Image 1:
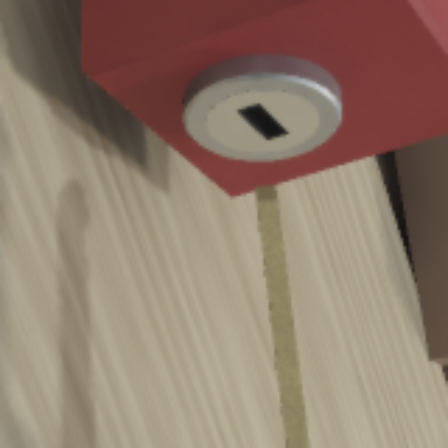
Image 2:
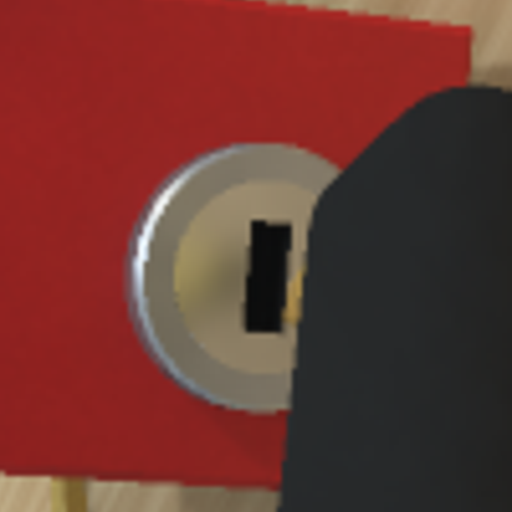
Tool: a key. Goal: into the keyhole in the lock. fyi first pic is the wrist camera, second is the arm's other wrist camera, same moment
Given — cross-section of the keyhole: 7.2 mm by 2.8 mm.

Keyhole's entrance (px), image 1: [262, 122]
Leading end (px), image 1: [265, 190]
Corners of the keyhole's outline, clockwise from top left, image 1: [235, 110], [258, 102], [289, 133], [267, 140]
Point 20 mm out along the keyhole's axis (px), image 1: [271, 285]
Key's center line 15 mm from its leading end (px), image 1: [281, 316]
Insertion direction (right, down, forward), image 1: [-0.06, -0.94, 0.32]
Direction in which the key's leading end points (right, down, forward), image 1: [-0.12, -0.94, 0.32]
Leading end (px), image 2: [311, 283]
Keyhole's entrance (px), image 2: [267, 277]
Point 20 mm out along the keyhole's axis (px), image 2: [375, 285]
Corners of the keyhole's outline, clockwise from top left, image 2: [251, 220], [292, 223], [282, 334], [241, 331]
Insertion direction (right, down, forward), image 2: [-0.38, 0.01, 0.92]
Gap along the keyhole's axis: 8.7 mm
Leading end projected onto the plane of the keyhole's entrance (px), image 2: [267, 279]
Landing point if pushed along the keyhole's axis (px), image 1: [261, 121]
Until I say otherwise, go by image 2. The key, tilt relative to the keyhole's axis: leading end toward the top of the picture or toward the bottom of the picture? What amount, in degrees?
2° down
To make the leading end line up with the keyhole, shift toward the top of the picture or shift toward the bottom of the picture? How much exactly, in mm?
0.2 mm up
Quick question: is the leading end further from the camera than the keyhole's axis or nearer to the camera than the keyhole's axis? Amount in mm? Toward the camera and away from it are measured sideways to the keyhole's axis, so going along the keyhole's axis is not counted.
0.0 mm
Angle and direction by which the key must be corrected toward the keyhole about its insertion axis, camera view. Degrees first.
26° counterclockwise
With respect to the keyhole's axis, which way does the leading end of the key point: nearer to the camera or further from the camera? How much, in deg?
3° further
